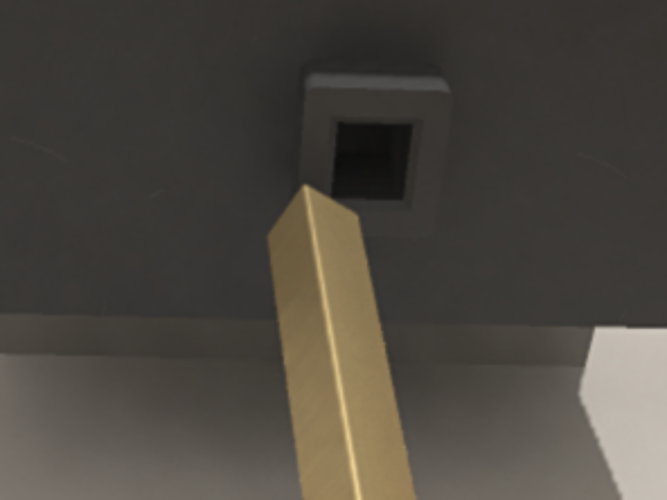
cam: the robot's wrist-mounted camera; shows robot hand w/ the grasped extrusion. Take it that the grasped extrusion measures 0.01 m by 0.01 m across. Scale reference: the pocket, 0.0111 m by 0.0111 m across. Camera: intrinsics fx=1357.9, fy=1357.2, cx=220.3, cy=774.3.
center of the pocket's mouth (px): [371, 165]
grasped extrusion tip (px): [312, 227]
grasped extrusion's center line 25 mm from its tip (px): [330, 332]
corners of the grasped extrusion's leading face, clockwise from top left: [304, 184], [359, 216], [320, 268], [265, 238]
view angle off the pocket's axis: 22 deg
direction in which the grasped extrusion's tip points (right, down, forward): [-0.06, -0.81, 0.59]
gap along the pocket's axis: 7.1 mm
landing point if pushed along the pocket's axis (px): [309, 207]
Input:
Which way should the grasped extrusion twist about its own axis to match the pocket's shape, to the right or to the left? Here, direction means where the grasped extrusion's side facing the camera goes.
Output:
left
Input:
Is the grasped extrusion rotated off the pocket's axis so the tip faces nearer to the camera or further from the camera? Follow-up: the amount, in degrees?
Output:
nearer, 9 deg
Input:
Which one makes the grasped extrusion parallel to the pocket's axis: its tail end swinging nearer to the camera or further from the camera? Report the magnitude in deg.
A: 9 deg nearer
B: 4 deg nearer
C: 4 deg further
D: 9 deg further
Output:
A
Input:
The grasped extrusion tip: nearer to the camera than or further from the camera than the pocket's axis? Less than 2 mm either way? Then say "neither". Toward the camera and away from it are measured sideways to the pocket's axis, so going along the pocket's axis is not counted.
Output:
further
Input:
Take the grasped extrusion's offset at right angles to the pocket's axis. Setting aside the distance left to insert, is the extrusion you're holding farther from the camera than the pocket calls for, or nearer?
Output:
Farther
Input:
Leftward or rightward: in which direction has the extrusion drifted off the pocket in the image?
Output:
Leftward
